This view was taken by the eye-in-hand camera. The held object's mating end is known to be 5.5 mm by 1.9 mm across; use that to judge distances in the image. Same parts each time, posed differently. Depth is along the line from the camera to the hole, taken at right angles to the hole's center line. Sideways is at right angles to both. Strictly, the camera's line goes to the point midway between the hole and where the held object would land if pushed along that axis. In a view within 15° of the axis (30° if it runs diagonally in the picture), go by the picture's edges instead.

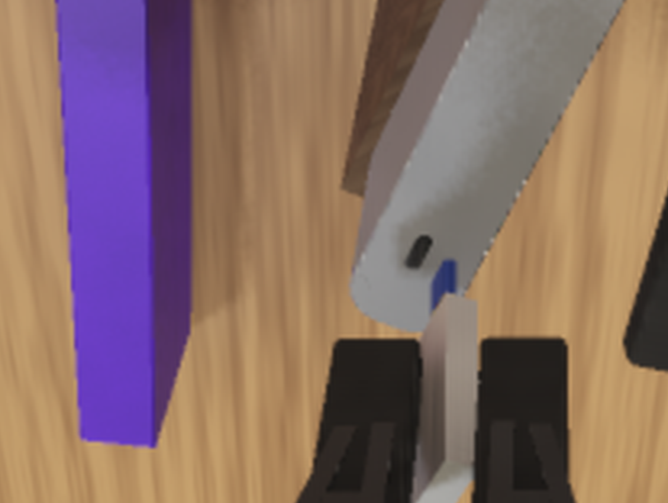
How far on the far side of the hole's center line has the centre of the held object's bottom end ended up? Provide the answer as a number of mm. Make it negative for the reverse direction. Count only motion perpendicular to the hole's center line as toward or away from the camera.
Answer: +2

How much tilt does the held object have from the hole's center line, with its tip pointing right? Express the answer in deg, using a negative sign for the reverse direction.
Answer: -3

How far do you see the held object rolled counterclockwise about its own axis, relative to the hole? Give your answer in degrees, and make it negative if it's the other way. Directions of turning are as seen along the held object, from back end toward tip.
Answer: 0

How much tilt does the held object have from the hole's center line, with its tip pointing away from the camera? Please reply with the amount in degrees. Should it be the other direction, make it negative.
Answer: -9

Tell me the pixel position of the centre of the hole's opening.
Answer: (418, 252)

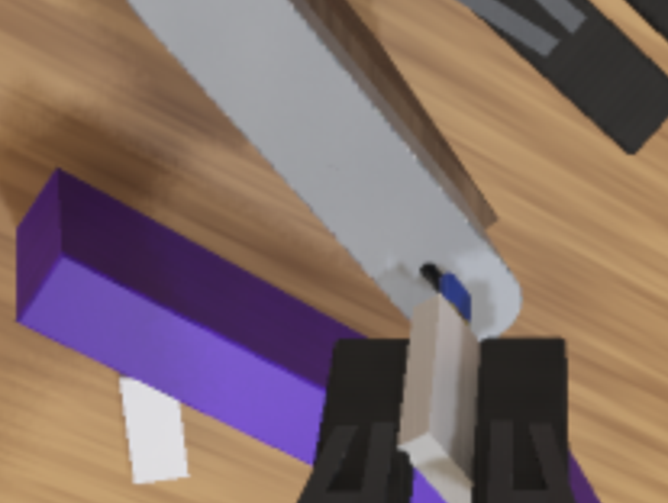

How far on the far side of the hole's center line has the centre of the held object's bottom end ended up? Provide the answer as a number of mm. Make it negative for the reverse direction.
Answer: +1

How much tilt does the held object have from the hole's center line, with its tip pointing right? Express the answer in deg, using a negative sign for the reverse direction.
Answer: +19

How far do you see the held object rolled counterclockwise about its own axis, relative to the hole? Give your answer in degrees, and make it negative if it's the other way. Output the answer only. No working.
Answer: -1

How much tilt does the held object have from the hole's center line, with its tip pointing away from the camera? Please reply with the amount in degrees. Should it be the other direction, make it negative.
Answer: -2

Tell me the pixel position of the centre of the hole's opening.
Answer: (436, 279)
